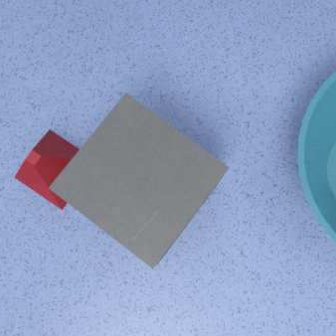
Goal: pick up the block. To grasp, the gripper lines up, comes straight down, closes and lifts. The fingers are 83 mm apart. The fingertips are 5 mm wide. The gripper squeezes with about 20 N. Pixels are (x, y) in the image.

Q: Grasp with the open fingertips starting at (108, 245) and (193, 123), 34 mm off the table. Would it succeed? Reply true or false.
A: true
